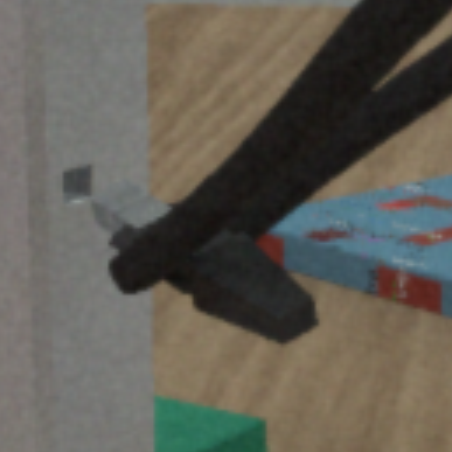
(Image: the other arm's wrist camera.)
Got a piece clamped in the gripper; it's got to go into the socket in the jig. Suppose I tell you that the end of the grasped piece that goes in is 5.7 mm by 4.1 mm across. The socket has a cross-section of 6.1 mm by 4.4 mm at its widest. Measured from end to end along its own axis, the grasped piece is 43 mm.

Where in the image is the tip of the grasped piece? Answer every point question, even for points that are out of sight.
[109, 200]
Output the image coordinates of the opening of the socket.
[77, 184]
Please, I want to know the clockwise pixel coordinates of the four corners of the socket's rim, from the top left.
[63, 172], [91, 164], [92, 196], [64, 205]
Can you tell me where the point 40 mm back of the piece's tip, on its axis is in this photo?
[283, 311]
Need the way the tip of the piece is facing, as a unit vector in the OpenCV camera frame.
[-0.59, -0.31, 0.75]
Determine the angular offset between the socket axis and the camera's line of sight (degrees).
52.9°
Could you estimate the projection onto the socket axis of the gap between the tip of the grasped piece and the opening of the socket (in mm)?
6.4 mm
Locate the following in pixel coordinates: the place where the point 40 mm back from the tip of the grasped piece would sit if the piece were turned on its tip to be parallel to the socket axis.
[372, 237]
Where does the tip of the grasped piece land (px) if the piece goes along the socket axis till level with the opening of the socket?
[70, 194]
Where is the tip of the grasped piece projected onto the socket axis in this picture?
[116, 190]
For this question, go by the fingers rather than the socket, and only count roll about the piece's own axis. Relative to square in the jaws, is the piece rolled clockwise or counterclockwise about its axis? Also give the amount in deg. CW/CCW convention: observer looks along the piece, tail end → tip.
Hard to tell from this view: somewhere between 3.0° clockwise and 30.0° counterclockwise. A closer look or another angle would help.
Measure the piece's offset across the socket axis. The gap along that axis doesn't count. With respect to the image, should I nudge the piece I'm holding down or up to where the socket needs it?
up
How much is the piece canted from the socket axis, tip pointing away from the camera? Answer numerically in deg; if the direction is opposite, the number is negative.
19.1
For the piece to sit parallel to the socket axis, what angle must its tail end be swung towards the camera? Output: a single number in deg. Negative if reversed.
-19.1
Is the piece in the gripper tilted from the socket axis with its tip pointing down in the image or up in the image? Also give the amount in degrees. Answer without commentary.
up, 14.5°
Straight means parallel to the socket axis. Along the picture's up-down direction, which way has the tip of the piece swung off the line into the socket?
Upward
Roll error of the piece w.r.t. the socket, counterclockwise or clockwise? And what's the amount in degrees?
Unclear from this view: somewhere between 4.0° counterclockwise and 36.0° counterclockwise. I'd look again from closer, or from another side.
